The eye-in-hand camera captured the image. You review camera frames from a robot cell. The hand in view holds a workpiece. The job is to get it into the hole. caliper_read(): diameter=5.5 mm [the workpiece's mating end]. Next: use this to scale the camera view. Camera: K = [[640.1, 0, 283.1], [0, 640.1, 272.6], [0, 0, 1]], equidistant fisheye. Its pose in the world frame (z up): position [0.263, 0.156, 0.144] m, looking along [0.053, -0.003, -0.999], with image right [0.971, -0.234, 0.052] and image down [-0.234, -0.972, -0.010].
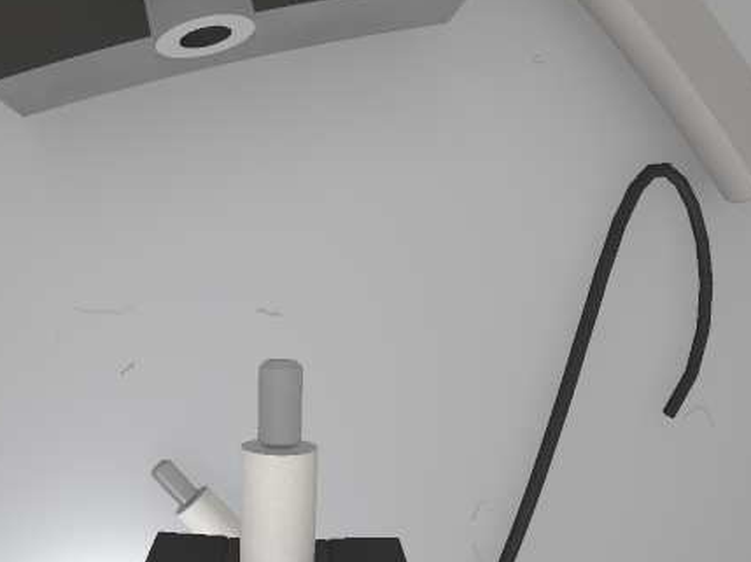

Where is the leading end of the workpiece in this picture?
[280, 360]

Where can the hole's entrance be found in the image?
[205, 37]

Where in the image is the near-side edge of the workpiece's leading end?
[281, 361]

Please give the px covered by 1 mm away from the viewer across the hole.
3.2

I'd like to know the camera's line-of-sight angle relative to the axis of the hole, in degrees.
68

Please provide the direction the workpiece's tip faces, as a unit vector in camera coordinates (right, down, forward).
[0.02, -1.00, 0.04]

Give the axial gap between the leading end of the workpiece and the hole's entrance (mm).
38.4

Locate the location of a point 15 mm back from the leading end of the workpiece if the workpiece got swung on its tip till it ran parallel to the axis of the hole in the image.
[308, 472]

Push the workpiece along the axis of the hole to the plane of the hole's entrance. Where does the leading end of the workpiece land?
[211, 67]

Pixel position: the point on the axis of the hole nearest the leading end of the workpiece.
[285, 373]

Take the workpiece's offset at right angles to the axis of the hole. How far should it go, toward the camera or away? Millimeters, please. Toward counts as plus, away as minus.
+10.7 mm

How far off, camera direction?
10.7 mm too far from the camera.

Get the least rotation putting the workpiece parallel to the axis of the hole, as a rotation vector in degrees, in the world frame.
[2, 0, 15]

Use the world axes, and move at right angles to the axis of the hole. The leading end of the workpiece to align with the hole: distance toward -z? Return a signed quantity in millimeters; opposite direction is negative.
-10.7

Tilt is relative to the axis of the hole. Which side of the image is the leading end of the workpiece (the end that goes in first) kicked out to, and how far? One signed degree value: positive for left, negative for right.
-15°

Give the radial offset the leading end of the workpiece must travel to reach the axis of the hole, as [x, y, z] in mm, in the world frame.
[0.0, 0.0, 10.7]

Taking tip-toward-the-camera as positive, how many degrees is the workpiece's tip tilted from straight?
-2 degrees

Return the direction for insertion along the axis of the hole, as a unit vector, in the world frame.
[0.00, 1.00, 0.00]
